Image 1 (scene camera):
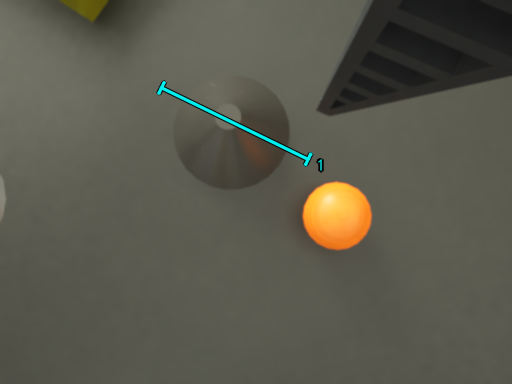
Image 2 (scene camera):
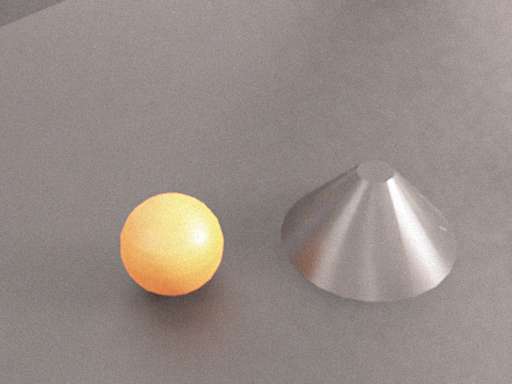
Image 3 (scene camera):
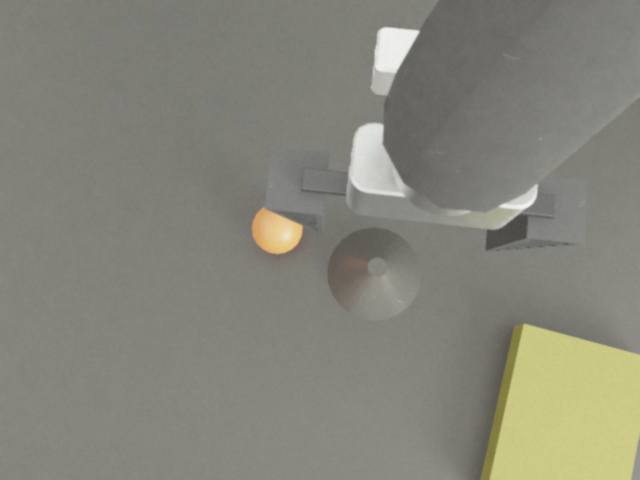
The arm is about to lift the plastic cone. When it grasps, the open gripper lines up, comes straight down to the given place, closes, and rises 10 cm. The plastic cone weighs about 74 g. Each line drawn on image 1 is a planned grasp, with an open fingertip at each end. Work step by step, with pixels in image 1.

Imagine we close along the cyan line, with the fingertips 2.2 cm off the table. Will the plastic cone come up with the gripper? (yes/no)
Open fingertips: [161, 87] and [308, 159]
Way in: clear.
The fingers overlap it by 1.6 cm from their tips.
They meet a corner or a slope.
That's too steep for friction to hold.
Answer: no
